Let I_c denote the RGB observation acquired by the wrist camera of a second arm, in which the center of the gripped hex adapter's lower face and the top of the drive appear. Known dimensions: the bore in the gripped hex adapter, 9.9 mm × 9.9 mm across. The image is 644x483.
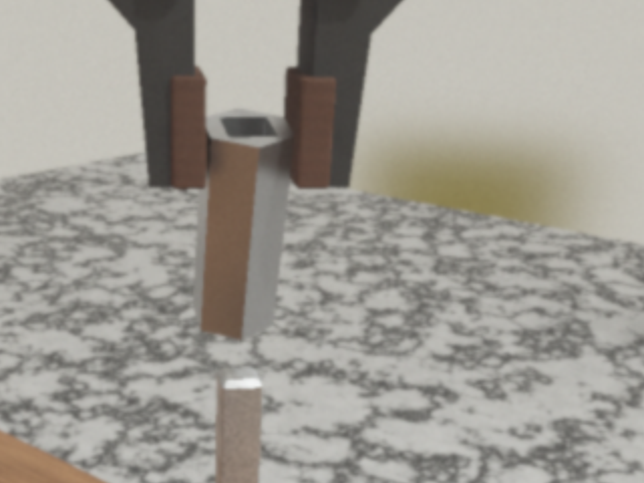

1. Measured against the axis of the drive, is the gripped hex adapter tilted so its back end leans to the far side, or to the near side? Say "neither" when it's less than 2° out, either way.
Near side

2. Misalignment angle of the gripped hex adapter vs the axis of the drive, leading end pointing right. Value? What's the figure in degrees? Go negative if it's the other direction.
-3

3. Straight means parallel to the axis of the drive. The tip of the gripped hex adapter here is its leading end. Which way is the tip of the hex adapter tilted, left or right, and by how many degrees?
Left, 3 degrees

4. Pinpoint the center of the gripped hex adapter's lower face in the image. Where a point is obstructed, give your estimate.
(232, 317)

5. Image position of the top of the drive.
(239, 373)

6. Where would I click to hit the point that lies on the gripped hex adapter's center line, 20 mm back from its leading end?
(239, 238)

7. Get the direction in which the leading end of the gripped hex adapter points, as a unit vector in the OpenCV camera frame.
[-0.07, 0.77, 0.64]

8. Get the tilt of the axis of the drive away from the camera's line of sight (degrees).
66°

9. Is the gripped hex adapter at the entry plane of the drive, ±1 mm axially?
No

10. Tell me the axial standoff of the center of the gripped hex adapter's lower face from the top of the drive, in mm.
13.2 mm

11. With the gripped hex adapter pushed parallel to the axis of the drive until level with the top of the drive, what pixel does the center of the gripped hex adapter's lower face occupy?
(231, 370)
